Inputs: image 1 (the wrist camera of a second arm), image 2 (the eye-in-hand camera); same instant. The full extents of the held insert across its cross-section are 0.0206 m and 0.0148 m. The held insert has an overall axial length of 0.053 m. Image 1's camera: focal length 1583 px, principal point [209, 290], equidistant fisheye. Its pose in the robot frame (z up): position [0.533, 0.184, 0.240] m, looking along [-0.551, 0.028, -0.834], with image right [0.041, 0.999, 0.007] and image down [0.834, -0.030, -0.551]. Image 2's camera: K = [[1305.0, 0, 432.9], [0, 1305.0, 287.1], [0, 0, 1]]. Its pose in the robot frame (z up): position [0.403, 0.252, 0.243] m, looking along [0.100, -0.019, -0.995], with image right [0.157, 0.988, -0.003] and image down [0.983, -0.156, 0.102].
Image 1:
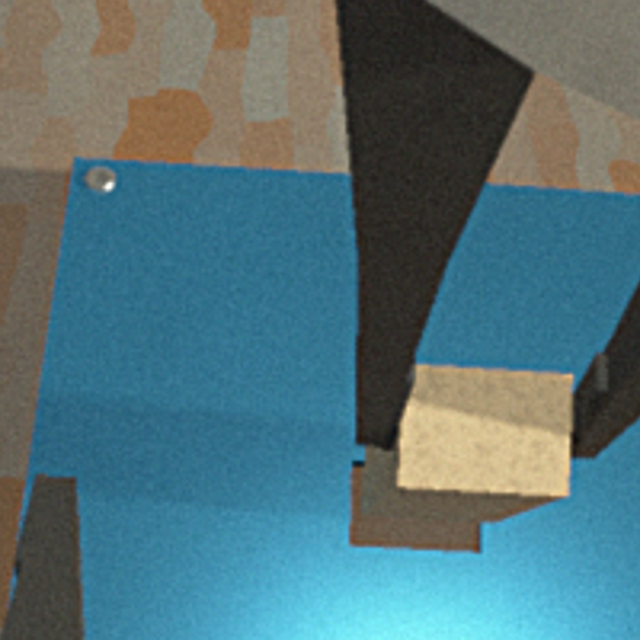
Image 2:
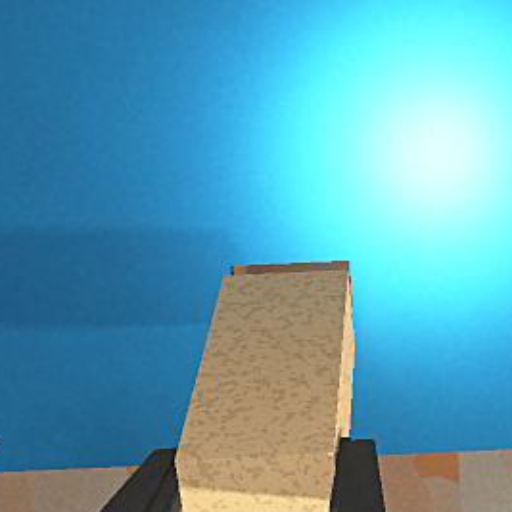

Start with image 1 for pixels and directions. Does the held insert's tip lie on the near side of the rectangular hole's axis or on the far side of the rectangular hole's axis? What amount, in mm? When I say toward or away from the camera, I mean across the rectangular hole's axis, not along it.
0.5 mm to the far side
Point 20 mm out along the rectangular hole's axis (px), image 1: [432, 447]
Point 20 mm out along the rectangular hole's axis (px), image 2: [279, 320]
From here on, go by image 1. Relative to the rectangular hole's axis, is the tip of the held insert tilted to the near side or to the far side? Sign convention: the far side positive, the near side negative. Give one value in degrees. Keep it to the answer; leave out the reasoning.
21
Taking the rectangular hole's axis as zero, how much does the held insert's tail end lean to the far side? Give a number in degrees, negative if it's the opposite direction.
-21
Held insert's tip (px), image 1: [431, 471]
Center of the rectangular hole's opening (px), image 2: [292, 305]
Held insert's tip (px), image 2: [290, 311]
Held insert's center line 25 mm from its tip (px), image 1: [454, 454]
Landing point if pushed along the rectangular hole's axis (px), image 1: [421, 505]
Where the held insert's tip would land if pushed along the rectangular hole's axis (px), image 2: [297, 303]
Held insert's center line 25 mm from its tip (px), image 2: [277, 390]
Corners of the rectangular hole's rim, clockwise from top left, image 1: [351, 460], [480, 467], [481, 553], [348, 546]
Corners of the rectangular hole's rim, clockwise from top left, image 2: [230, 265], [349, 260], [354, 345], [236, 350]
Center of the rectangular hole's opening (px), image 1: [415, 506]
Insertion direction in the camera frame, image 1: [-0.01, 0.55, 0.83]
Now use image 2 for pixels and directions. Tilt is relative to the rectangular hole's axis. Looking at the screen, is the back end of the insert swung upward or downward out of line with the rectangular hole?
downward
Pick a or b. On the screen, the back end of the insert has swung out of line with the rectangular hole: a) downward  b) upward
a
